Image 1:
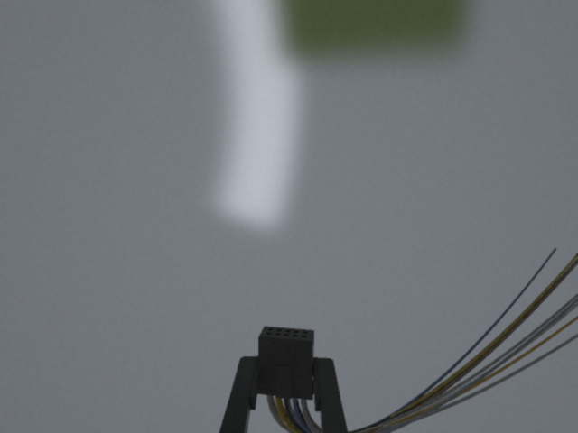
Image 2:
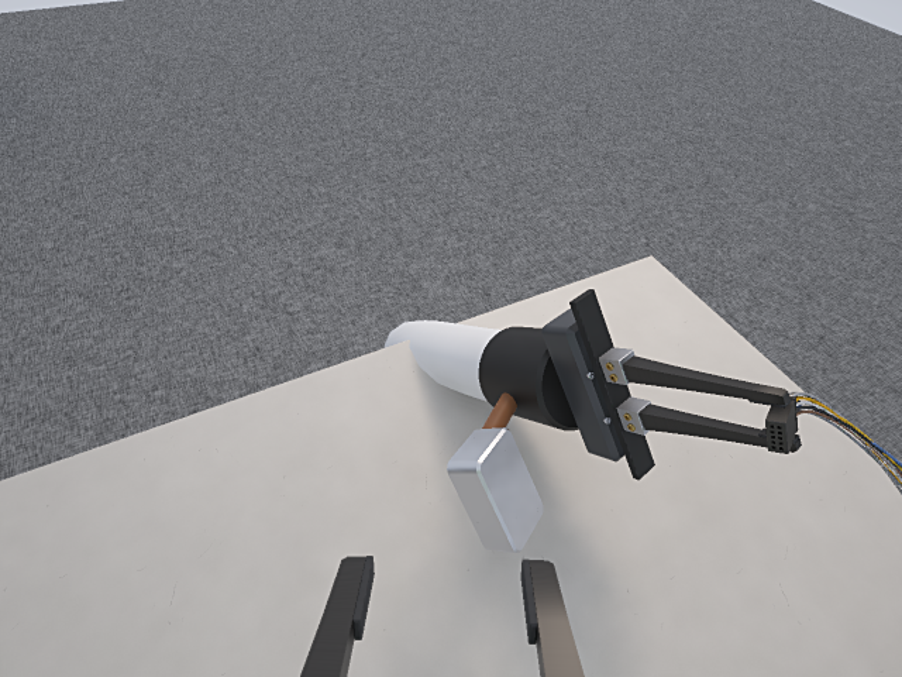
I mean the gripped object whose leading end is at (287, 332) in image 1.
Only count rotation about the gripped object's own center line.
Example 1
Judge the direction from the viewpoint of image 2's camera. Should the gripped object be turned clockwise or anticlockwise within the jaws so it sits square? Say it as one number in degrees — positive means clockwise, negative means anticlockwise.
-8
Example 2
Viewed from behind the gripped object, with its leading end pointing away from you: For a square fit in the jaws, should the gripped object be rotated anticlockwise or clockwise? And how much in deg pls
8° clockwise
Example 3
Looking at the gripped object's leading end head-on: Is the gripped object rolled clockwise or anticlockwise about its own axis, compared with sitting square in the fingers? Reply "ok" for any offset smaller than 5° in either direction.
clockwise
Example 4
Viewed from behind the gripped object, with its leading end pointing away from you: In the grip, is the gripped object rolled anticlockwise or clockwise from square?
anticlockwise
